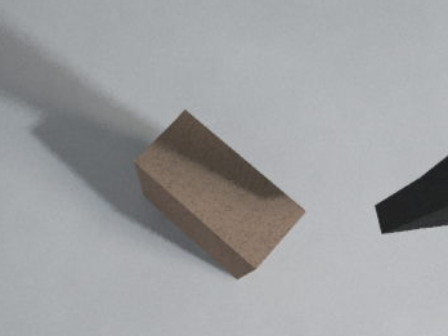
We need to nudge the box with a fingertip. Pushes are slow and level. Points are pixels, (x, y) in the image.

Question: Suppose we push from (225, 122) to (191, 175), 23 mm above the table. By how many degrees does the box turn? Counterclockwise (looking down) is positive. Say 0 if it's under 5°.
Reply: 32
